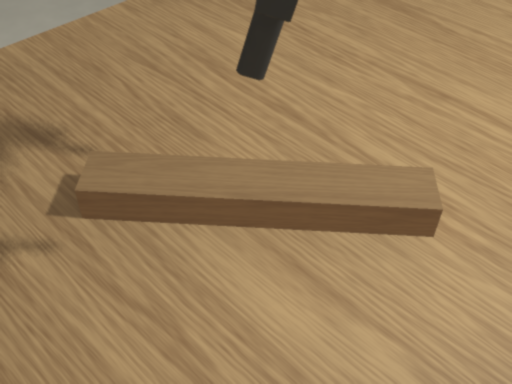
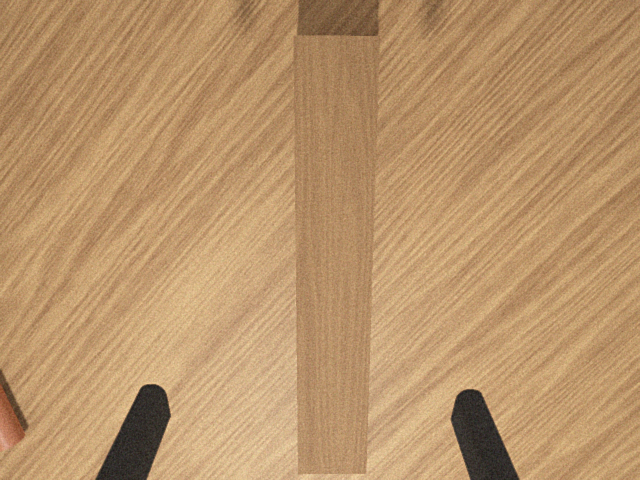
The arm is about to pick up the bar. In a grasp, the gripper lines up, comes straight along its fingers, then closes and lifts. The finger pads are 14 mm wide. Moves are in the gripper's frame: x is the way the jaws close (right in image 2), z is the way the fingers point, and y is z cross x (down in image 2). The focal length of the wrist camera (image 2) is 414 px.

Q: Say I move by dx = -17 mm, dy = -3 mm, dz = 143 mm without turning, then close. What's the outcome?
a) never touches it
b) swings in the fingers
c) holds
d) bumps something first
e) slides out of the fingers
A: d

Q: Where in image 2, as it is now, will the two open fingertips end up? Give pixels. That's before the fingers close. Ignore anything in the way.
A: [218, 193] and [350, 196]

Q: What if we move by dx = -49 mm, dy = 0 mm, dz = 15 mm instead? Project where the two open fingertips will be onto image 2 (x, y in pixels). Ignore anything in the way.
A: [18, 357] and [272, 361]

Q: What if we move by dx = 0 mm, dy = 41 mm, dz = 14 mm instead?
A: [200, 453] and [420, 456]

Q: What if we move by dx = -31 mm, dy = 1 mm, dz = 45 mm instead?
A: [124, 302] and [332, 305]

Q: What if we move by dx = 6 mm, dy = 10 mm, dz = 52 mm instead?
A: [230, 311] and [424, 314]

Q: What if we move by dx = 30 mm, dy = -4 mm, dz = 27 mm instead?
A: [289, 324] and [522, 328]

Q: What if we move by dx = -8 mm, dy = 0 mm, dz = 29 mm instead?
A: [174, 329] and [403, 333]

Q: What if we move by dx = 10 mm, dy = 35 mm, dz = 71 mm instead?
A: [252, 331] and [415, 334]
